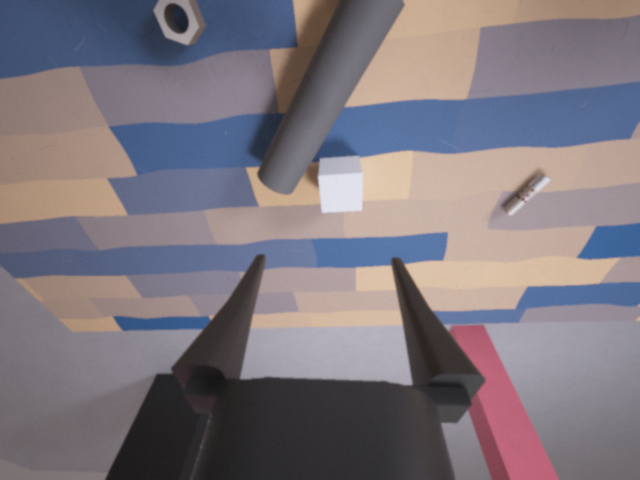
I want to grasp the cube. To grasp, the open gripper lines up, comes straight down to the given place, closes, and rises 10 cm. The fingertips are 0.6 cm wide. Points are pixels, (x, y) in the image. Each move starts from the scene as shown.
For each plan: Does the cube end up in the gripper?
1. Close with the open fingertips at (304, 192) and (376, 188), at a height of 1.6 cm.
Yes
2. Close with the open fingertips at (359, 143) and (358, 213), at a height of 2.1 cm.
Yes
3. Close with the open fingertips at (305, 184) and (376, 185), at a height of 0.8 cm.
Yes
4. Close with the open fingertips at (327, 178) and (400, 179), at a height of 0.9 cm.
No
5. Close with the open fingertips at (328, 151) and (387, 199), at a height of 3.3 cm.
No
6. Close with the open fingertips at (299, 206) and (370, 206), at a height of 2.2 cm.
No
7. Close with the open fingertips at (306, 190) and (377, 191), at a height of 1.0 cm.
Yes
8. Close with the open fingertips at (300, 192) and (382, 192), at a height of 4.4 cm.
No
